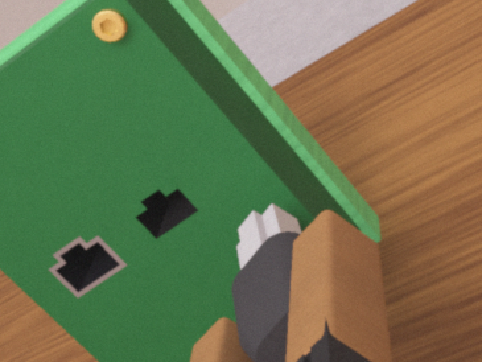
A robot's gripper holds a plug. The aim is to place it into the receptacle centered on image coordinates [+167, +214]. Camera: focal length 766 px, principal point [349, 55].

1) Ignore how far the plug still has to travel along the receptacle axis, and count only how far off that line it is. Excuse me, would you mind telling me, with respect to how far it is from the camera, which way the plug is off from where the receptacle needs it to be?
Too near the camera

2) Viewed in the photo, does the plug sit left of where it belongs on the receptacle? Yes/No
No

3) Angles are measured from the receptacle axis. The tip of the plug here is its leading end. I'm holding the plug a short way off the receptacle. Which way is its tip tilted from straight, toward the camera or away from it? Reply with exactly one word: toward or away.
away

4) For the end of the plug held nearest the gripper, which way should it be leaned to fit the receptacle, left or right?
left

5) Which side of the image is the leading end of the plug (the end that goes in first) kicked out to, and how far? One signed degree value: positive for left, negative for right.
10.2°

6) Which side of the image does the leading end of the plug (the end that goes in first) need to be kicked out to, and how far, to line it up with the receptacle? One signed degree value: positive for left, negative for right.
-10.2°

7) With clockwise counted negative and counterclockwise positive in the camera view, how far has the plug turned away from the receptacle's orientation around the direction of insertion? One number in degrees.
+13.7°
